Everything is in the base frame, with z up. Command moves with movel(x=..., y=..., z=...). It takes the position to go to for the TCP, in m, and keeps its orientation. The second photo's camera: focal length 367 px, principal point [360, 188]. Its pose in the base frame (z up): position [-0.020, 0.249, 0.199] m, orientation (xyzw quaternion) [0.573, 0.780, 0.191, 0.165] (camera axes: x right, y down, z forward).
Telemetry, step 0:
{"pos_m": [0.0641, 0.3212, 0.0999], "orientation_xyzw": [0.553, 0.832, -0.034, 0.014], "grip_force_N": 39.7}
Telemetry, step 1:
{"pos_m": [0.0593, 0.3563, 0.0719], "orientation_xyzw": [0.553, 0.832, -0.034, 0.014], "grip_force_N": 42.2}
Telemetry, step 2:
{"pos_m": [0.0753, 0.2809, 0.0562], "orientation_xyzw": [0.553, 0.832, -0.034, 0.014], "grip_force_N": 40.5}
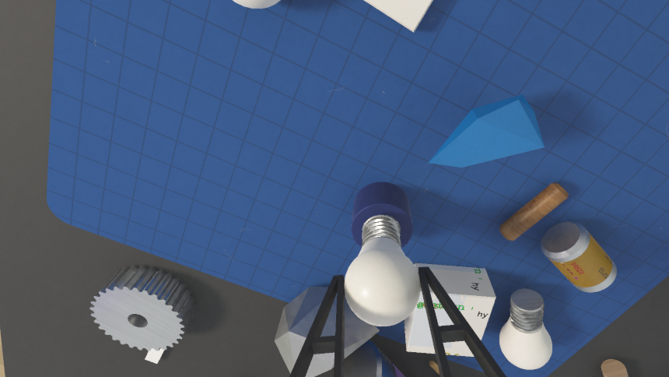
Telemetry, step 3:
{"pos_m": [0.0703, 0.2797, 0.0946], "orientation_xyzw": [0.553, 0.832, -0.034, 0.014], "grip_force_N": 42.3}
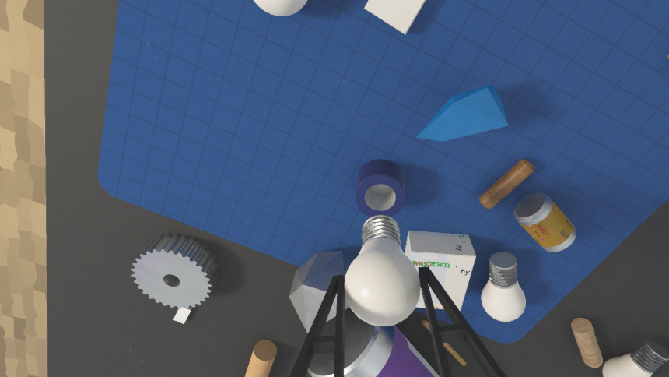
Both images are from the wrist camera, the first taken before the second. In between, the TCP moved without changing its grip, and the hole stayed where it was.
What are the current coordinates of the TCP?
[0.0703, 0.2797, 0.0946]
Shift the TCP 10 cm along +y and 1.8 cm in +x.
movel(x=0.0883, y=0.3797, z=0.0946)
